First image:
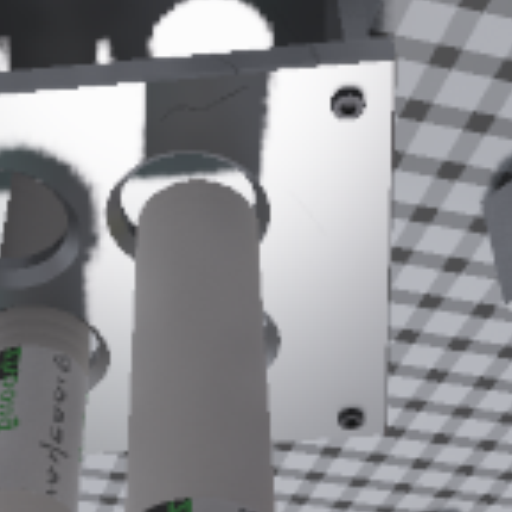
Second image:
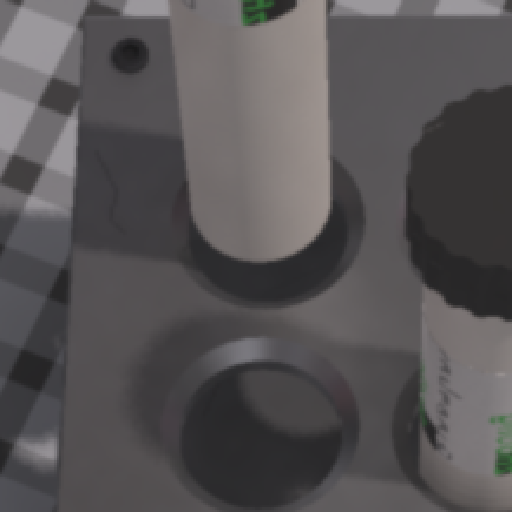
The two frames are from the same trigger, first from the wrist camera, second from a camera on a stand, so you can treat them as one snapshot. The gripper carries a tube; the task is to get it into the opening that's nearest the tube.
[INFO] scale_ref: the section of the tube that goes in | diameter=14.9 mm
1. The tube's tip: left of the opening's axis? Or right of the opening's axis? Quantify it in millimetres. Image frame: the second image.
left, 0.6 mm

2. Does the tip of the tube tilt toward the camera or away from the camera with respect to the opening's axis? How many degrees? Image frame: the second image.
0°

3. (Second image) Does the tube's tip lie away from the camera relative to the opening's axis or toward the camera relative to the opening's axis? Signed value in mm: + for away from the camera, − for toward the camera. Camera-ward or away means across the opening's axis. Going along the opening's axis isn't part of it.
1.3

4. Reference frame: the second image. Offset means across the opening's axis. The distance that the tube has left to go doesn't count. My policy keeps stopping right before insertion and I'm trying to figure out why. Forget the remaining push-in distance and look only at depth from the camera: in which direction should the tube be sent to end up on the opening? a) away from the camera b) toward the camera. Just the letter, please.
b

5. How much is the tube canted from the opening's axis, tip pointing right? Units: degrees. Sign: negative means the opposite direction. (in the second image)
0

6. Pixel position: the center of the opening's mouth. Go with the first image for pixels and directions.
(187, 216)

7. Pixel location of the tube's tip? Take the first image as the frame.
(197, 220)

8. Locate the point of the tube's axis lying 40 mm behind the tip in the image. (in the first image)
(199, 492)

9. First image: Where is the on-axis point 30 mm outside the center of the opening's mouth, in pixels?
(188, 405)

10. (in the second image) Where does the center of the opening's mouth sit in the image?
(267, 222)

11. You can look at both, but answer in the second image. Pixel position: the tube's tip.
(261, 204)

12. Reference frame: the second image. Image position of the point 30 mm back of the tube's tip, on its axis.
(250, 49)

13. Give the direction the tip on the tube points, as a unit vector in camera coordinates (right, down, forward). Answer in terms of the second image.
[0.08, 0.30, 0.95]

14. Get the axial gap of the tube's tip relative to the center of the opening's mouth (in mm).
1.7 mm

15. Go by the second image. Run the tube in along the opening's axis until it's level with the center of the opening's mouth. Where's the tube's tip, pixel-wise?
(261, 211)

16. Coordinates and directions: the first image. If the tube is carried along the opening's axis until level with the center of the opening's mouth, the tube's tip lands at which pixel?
(197, 211)
